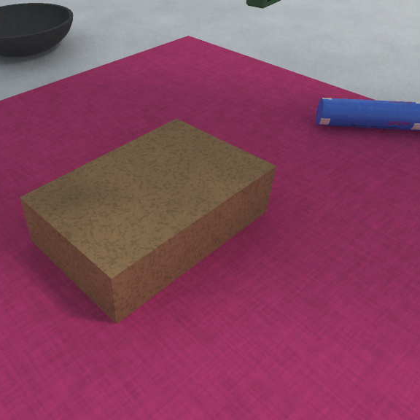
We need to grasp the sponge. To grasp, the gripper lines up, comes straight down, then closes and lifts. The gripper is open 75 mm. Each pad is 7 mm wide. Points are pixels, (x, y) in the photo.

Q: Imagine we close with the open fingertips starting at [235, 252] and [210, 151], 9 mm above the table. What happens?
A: It slips out as the fingers close.
